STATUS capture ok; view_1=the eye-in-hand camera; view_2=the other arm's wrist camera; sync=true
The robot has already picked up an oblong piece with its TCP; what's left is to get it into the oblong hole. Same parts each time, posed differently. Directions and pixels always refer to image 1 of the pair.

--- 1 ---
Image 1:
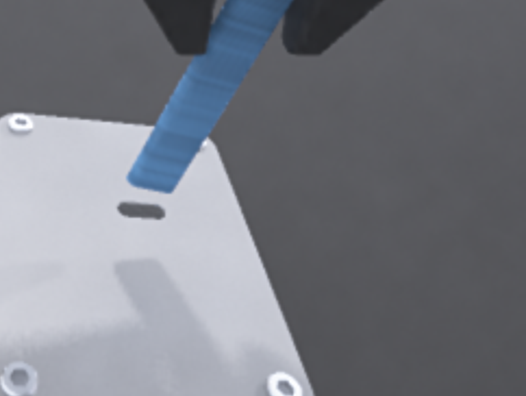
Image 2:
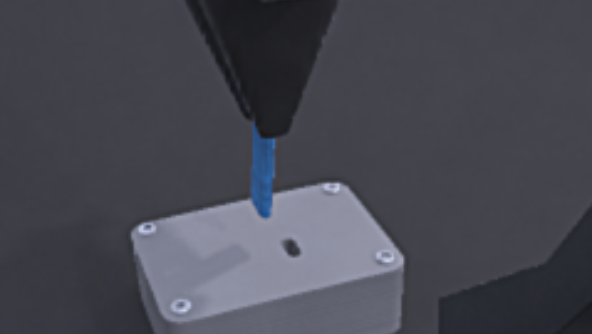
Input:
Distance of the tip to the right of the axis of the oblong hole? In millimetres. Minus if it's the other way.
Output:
0
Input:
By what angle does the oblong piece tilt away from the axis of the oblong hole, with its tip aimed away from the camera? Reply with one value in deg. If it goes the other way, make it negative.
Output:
-5
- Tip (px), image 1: [149, 183]
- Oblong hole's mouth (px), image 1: [141, 210]
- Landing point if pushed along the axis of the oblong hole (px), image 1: [133, 237]

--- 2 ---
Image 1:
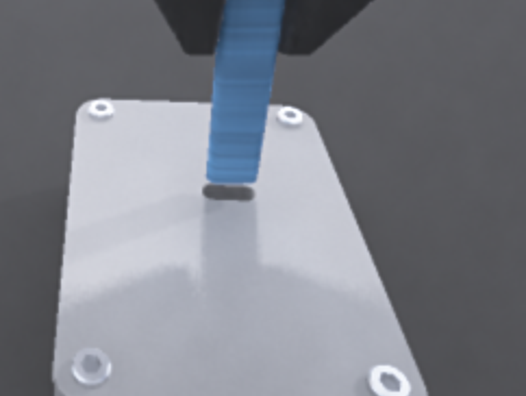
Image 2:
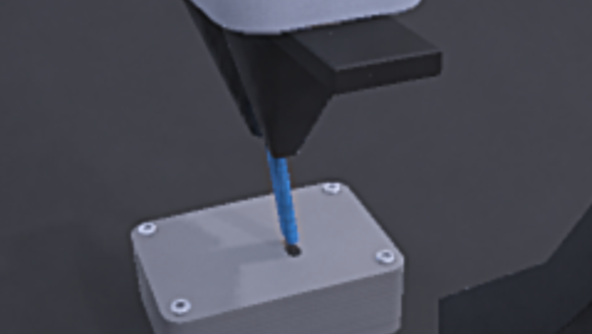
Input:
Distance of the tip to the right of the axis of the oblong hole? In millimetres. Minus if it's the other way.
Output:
0
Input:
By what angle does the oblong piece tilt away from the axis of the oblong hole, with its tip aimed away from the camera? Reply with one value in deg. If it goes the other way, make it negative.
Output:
+6
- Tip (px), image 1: [231, 176]
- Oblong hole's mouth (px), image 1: [228, 191]
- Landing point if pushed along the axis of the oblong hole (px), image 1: [228, 192]

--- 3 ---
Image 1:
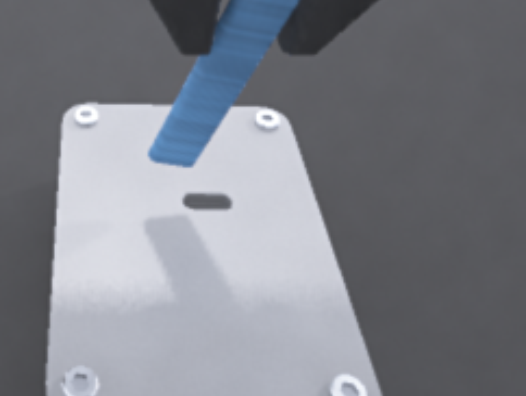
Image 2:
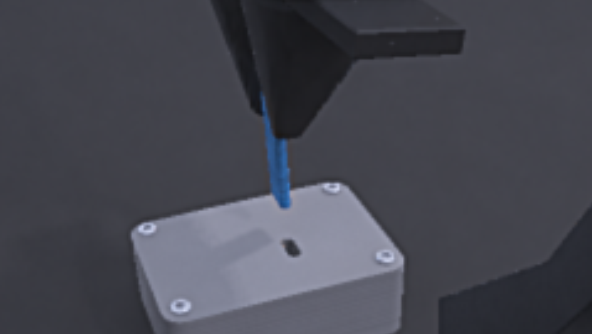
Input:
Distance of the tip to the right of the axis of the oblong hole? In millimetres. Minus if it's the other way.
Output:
-8
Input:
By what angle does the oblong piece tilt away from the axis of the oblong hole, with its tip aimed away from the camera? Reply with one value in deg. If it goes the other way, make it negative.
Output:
+3
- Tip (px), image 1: [171, 157]
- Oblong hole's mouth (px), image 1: [207, 201]
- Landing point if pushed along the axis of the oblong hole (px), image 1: [165, 198]

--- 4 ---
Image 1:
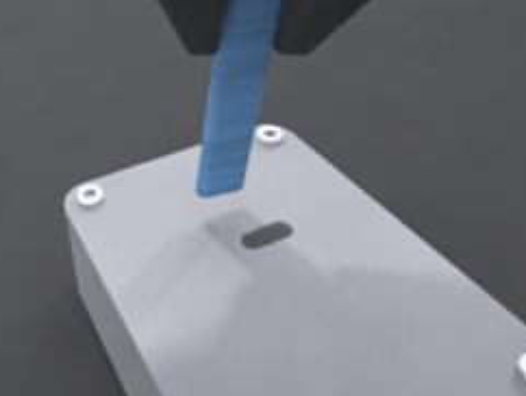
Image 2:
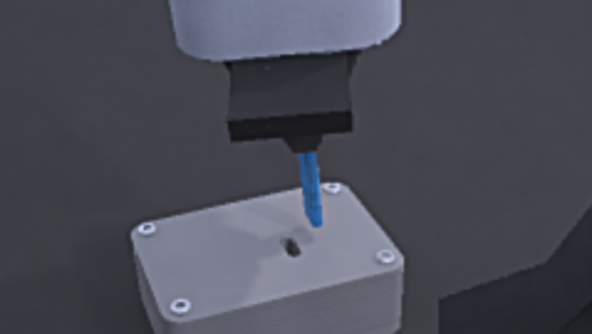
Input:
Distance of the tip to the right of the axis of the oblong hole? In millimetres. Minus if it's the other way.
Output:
-8
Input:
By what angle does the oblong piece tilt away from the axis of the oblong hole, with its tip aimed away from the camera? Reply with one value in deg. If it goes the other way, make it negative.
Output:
+2
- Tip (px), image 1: [219, 188]
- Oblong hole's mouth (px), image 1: [266, 234]
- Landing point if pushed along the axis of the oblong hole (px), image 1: [219, 210]

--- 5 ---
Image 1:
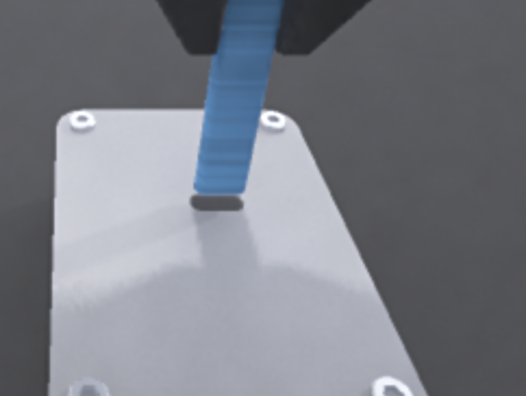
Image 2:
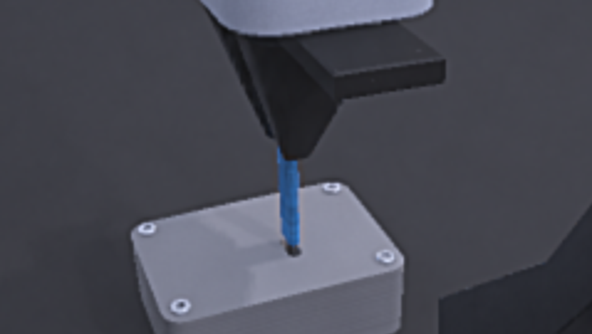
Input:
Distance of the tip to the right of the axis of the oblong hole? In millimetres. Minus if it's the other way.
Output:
0
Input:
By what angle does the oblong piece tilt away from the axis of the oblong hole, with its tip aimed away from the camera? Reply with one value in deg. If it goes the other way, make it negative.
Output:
0
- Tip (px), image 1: [219, 188]
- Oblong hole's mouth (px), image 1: [216, 202]
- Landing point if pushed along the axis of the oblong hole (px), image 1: [216, 202]
